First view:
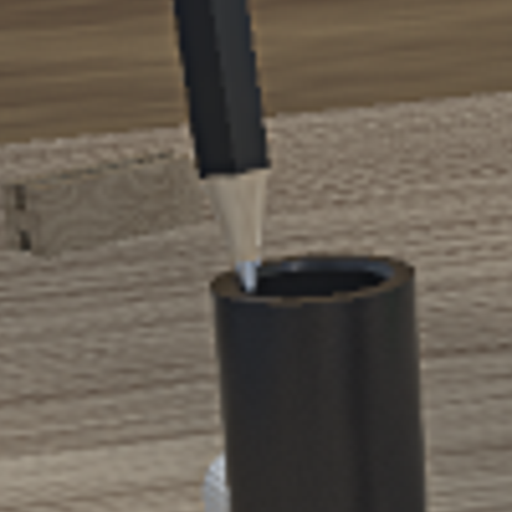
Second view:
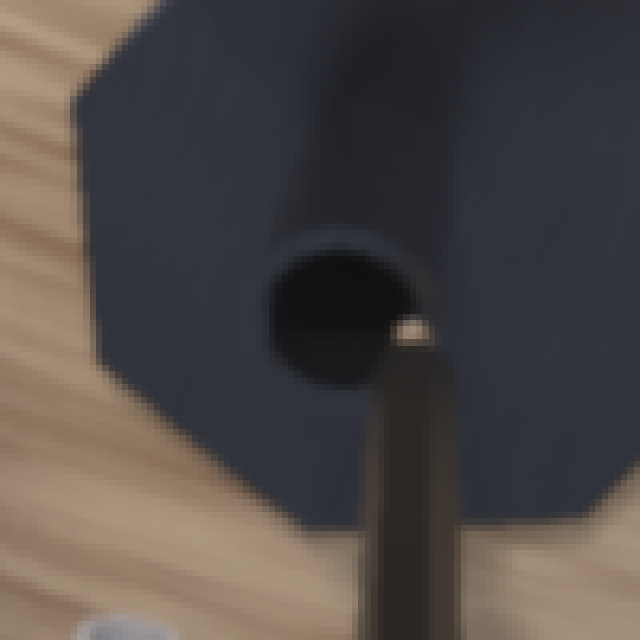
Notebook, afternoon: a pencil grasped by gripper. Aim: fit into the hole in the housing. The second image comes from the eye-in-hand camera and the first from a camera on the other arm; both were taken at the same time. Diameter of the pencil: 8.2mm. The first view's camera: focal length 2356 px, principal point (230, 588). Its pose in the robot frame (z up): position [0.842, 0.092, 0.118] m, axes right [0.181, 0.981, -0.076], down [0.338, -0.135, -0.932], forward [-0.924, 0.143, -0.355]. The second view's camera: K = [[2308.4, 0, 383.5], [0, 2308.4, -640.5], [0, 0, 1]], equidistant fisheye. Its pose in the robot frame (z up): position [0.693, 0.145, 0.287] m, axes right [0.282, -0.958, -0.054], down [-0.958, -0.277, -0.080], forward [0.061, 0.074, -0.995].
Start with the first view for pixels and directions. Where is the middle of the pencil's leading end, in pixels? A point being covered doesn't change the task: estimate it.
(250, 289)
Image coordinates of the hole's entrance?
(312, 277)
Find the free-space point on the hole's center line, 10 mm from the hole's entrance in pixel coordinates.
(306, 179)
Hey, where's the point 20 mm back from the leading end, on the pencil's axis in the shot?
(221, 88)
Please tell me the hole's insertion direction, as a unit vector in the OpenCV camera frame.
[0.08, 0.93, 0.36]
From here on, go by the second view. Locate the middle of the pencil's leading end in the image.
(413, 322)
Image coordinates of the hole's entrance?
(341, 324)
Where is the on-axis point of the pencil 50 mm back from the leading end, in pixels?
(409, 563)
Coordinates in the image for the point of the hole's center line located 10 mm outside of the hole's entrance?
(333, 357)
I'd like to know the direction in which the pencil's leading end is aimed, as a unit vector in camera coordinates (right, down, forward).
[0.02, 0.00, 1.00]
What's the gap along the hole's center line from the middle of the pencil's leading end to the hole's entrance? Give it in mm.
0.2 mm
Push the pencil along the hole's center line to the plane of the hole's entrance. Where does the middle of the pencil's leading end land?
(414, 322)
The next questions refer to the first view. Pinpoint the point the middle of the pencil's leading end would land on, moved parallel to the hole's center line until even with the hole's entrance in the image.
(250, 290)
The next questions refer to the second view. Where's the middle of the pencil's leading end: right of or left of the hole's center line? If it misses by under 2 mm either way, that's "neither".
right
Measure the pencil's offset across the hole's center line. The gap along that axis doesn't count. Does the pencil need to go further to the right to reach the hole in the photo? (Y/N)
N
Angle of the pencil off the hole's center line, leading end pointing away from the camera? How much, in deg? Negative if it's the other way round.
-4
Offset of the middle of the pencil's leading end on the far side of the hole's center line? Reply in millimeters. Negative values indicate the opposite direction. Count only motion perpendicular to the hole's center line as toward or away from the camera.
-1.6
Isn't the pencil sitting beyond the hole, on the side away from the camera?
No
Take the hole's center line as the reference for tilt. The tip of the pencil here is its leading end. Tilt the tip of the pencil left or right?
Right
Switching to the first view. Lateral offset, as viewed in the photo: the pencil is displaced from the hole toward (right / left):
Left
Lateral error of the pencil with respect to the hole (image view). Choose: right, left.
Left
